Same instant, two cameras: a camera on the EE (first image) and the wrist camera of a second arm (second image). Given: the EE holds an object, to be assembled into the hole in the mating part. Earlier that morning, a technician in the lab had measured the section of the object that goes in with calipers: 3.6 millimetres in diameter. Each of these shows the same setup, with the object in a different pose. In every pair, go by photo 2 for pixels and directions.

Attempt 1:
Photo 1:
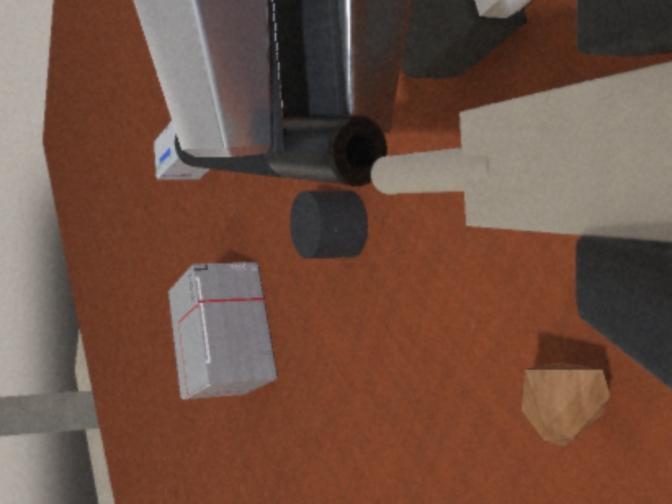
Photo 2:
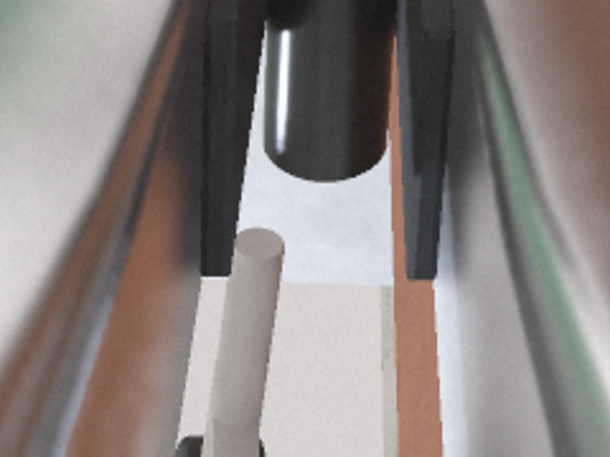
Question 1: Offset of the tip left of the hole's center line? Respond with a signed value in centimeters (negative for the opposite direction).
0.41
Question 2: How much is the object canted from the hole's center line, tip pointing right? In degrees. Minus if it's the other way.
5
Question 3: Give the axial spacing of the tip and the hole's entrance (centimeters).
0.94 cm

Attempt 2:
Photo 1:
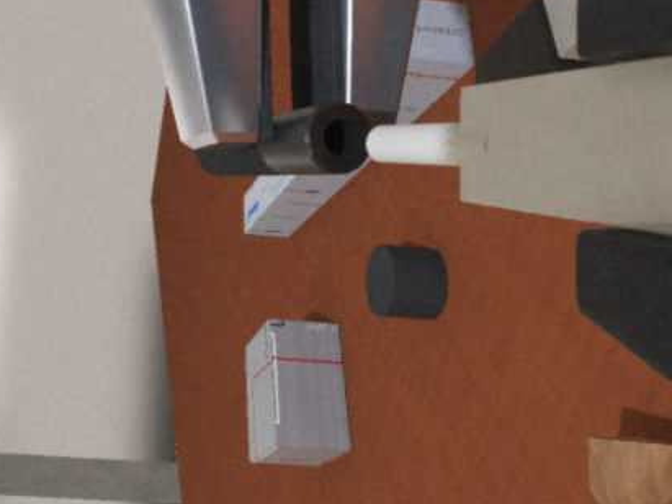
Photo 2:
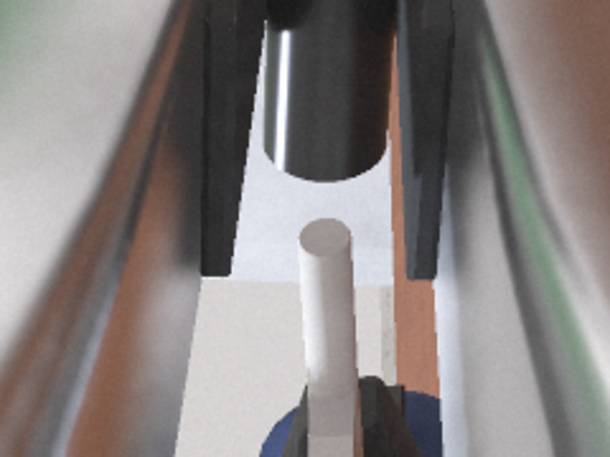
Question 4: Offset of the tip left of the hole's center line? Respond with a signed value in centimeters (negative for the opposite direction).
-0.03
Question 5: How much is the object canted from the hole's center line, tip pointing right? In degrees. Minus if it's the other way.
-5
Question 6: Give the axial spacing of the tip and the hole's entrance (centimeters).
0.82 cm

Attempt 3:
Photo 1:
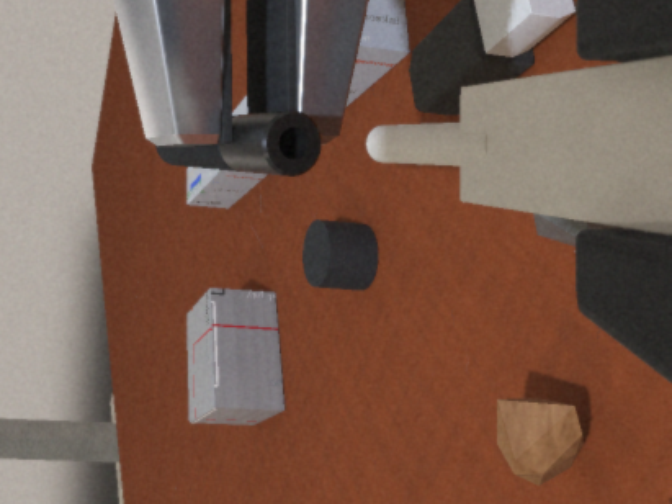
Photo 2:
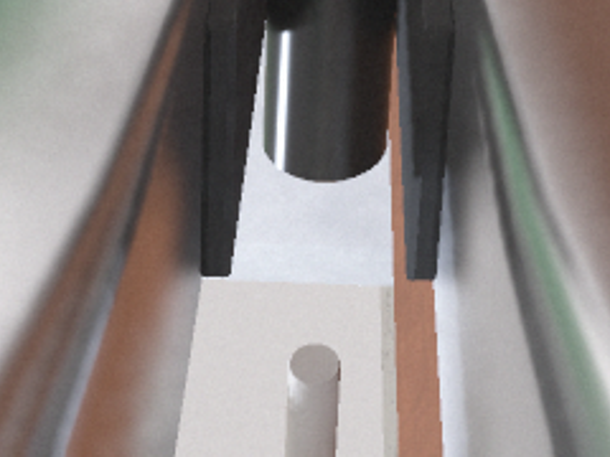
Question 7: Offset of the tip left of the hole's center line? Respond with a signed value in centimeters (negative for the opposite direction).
0.00
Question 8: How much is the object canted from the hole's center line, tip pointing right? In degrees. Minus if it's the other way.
0
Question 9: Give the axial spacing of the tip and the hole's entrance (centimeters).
1.80 cm
